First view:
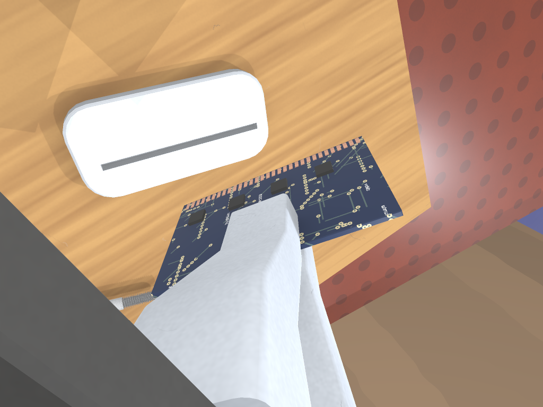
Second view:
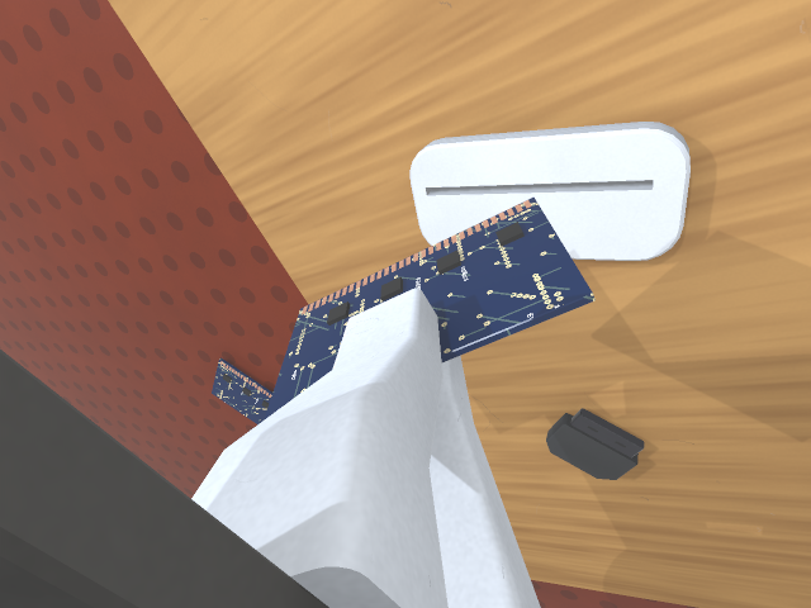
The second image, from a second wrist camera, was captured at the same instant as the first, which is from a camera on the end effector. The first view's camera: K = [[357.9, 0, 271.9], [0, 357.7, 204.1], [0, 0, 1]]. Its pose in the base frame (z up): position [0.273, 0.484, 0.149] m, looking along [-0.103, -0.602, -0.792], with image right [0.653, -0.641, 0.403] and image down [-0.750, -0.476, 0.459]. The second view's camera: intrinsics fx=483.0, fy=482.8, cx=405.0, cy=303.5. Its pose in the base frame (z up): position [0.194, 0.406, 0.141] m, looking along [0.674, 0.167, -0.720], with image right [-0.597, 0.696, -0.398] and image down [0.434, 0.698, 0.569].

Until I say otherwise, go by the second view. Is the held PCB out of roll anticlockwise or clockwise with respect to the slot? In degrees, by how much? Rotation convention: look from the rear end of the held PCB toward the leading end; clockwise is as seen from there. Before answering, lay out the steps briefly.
Across its leading end, its midline runs from (305, 308) to (530, 201)
Matched to the slot, that would run from (289, 280) to (538, 236)
So it's rolled about 17° anticlockwise
=> anticlockwise, 17°
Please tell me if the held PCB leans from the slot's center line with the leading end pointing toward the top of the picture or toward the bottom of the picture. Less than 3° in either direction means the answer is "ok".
down
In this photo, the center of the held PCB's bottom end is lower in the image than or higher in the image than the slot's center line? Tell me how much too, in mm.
lower, 3.5 mm
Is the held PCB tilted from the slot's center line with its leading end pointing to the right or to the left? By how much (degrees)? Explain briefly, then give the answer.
Leading end at (410, 258)
10 mm back along its center line: (410, 279)
If it were straight, that would be at (393, 280)
The difference has a component of 16.5 px to the right
At about 4.16 px/mm, that's 16.5 / 4.16 = 4.0 mm
Its rear end leans asin(4.0 / 10) = 24° that way, so its leading end points to the left
=> left, 24°
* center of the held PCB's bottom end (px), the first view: (268, 174)
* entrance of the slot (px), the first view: (184, 145)
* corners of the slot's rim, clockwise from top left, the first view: (100, 164), (256, 122), (257, 128), (103, 170)
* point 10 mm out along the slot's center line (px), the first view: (189, 153)
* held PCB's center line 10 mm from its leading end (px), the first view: (268, 190)
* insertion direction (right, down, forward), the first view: [-0.40, -0.46, 0.79]
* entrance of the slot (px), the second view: (528, 188)
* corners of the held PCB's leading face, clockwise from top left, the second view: (304, 306), (529, 198), (531, 204), (307, 311)
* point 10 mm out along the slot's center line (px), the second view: (520, 202)
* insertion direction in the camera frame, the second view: [0.40, -0.57, 0.72]
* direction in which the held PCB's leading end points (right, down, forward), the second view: [0.00, -0.55, 0.84]
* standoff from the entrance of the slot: 43.0 mm
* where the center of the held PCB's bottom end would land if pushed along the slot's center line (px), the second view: (465, 188)
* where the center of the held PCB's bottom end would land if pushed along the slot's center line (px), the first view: (228, 134)
